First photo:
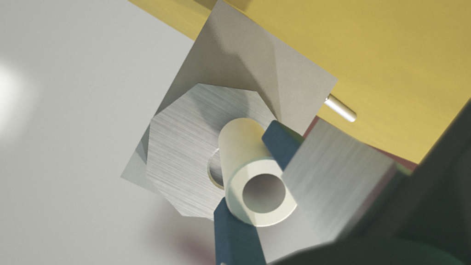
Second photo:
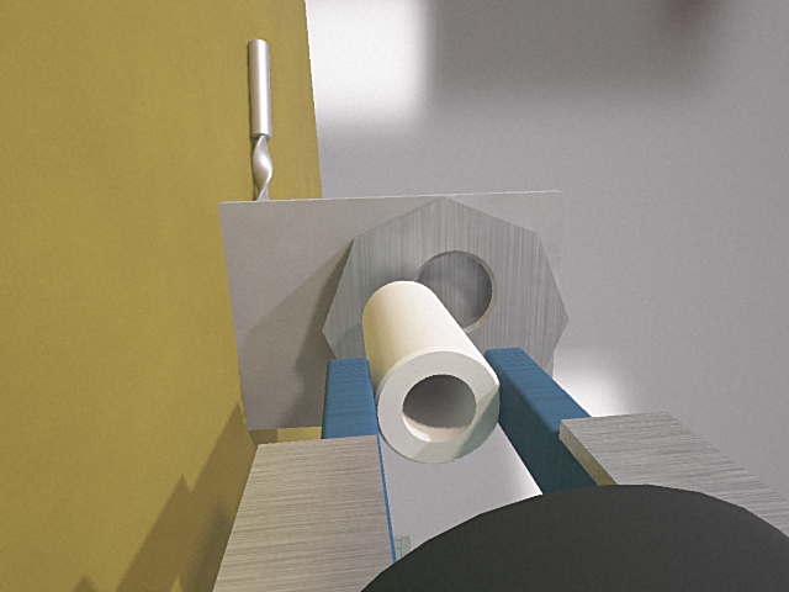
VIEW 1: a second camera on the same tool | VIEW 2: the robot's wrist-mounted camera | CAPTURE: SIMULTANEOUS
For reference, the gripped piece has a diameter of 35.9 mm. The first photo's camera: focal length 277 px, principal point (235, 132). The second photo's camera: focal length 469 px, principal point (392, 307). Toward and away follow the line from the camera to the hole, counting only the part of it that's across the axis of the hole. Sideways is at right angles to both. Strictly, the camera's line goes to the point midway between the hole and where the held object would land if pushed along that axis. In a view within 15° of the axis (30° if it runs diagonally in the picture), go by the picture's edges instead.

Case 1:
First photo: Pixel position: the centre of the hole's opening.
(232, 167)
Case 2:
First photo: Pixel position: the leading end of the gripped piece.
(242, 141)
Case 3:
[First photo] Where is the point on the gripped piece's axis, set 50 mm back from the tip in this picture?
(253, 167)
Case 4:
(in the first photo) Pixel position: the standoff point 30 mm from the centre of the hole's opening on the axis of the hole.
(237, 182)
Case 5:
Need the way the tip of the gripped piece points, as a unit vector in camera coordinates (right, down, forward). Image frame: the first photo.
[-0.10, -0.27, 0.96]
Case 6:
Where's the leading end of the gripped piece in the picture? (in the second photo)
(403, 321)
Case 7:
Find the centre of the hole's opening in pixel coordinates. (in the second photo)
(454, 294)
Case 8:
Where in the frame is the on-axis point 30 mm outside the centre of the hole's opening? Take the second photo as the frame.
(466, 312)
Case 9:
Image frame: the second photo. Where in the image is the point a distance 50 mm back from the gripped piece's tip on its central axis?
(421, 365)
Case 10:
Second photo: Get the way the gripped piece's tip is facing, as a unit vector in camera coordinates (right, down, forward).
[-0.10, -0.27, 0.96]
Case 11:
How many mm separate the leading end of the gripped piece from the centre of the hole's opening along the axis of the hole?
13 mm
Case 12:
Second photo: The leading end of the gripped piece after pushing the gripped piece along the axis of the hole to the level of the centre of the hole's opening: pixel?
(401, 312)
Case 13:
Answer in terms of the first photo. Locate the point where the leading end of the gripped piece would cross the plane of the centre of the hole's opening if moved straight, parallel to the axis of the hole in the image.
(239, 137)
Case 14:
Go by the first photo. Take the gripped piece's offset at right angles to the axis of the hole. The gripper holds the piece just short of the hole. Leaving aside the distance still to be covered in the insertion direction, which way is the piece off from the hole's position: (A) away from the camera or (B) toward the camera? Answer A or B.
B
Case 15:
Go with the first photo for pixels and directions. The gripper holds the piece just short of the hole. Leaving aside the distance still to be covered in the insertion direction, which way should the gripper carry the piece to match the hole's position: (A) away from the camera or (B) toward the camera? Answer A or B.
A
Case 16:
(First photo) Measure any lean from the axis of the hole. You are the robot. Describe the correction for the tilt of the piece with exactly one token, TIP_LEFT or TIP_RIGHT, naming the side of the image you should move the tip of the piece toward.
TIP_LEFT
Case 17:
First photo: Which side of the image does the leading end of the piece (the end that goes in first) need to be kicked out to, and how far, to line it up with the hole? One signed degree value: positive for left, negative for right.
3°
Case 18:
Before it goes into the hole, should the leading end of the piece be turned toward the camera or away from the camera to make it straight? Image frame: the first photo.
away
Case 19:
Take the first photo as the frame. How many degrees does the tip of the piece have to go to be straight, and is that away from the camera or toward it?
2°, away from the camera
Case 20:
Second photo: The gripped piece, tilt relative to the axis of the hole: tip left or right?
Left
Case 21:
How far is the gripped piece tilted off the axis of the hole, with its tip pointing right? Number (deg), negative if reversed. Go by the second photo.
-3
